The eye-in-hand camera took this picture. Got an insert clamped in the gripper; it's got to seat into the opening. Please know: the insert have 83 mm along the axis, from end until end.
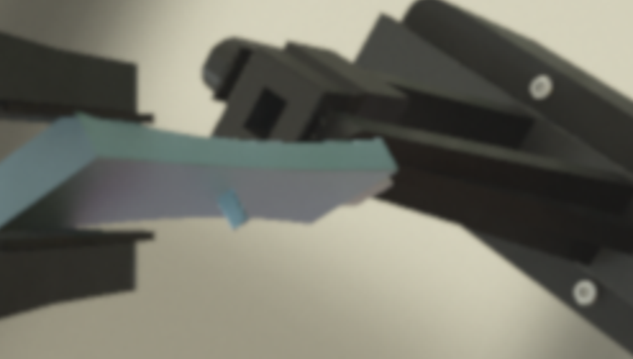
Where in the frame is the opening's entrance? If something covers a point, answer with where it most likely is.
(265, 114)
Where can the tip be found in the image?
(368, 183)
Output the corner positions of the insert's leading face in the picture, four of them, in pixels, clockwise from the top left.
(344, 182), (380, 159), (393, 183), (357, 206)
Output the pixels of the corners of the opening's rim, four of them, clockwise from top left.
(264, 85), (289, 101), (266, 143), (241, 127)
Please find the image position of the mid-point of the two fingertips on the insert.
(112, 177)
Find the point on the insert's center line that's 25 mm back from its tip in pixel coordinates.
(295, 181)
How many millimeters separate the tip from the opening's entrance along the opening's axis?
0.2 mm
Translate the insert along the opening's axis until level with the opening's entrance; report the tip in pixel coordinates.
(369, 183)
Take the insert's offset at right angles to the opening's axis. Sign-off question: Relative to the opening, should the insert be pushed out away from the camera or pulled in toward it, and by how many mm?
Out away from the camera, 17.6 mm
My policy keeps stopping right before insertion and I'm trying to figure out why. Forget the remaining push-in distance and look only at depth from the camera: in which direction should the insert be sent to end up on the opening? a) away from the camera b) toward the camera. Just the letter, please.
a
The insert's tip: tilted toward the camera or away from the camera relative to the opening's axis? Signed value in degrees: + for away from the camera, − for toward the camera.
0
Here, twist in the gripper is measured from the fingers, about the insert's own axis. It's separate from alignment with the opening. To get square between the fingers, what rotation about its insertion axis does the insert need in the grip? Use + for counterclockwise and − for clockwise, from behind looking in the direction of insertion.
-31°
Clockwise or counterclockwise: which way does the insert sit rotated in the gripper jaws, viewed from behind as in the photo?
Counterclockwise
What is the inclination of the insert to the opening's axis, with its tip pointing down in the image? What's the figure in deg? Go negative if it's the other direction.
0
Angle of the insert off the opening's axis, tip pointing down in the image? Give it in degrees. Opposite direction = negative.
0
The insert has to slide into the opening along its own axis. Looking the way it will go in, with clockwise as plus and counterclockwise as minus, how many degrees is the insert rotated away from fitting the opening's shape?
+28°
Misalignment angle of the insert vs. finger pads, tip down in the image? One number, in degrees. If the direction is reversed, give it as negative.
0
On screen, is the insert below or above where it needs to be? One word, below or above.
below
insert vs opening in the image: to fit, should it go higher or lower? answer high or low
high
